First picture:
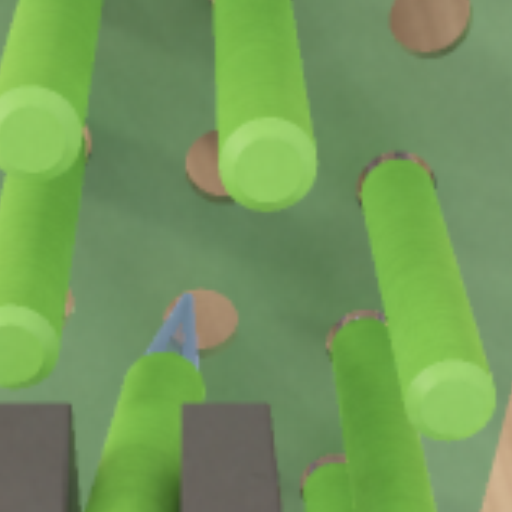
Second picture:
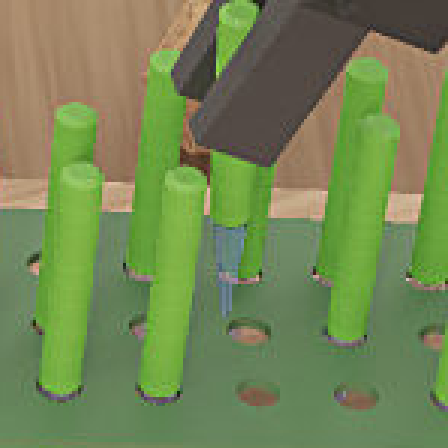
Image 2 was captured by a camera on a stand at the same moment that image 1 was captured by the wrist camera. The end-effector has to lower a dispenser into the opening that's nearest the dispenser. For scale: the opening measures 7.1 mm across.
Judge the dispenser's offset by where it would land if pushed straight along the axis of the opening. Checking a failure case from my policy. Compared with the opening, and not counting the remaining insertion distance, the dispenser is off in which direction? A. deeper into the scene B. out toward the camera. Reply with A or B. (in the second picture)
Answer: B

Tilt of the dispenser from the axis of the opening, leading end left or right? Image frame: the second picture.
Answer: right

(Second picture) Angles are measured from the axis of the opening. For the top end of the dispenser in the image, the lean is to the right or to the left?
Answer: left

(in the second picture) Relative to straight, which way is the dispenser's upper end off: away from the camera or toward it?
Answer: Its upper end is off toward the camera.

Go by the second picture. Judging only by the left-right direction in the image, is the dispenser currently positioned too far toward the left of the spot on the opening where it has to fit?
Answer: Yes

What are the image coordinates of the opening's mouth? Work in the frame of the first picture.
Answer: [200, 324]

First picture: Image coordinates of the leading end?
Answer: [187, 298]

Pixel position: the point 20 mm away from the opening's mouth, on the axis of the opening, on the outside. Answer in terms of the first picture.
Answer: [201, 426]

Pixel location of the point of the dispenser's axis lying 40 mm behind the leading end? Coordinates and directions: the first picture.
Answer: [139, 487]

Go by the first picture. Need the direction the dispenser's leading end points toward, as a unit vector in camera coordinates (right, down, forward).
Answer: [0.08, -0.44, 0.89]

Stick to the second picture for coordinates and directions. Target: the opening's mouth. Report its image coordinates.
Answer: [248, 330]

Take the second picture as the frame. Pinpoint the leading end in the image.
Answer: [224, 314]

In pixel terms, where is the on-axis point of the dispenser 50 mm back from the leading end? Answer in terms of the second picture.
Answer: [238, 73]

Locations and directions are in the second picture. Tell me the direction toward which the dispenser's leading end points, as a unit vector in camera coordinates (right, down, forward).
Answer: [-0.03, 0.74, 0.67]

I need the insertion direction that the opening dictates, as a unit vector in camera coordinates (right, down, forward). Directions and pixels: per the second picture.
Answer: [-0.11, 0.80, 0.59]

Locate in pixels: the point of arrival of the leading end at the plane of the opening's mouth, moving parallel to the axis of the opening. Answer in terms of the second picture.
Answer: [221, 336]

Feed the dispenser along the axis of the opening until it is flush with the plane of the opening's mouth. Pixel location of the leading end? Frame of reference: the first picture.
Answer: [187, 277]

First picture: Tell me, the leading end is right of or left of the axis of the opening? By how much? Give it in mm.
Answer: left, 1 mm

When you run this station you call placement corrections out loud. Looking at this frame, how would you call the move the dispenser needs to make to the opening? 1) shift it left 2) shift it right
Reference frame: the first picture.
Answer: 2
